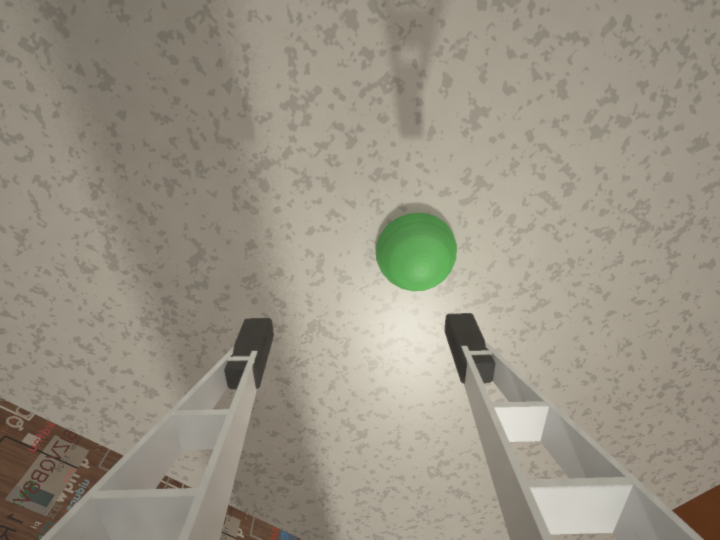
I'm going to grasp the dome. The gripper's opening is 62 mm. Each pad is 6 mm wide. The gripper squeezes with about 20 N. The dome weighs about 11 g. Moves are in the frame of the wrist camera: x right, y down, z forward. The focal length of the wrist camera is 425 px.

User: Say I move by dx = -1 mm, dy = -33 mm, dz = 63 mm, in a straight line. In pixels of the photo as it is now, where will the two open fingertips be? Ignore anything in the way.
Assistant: (296, 246) and (417, 243)

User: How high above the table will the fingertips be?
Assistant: 1 mm

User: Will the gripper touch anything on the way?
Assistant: Yes
